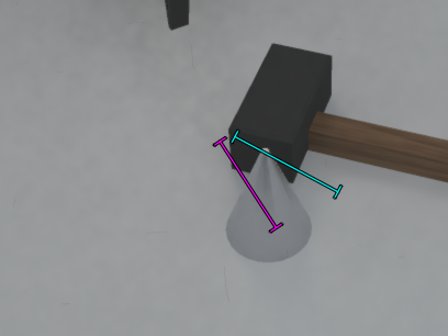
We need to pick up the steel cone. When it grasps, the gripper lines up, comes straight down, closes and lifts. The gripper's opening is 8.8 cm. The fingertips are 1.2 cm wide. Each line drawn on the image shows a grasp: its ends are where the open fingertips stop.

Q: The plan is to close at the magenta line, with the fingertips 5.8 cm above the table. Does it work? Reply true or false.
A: false
